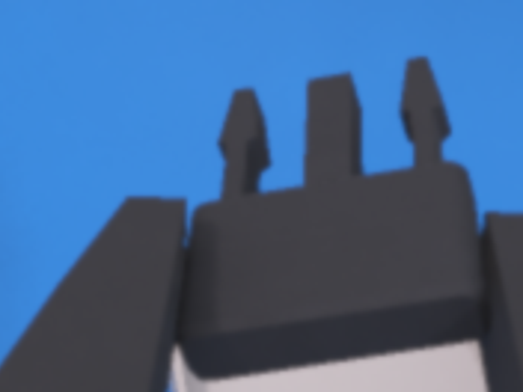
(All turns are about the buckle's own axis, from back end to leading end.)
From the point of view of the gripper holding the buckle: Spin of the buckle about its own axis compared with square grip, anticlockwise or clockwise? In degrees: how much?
Anticlockwise, 17°

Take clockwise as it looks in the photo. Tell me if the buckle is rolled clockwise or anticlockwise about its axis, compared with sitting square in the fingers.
Anticlockwise

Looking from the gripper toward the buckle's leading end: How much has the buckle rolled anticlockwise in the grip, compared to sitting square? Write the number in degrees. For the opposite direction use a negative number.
17

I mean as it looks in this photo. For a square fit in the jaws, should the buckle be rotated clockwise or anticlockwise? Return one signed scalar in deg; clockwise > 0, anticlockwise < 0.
17
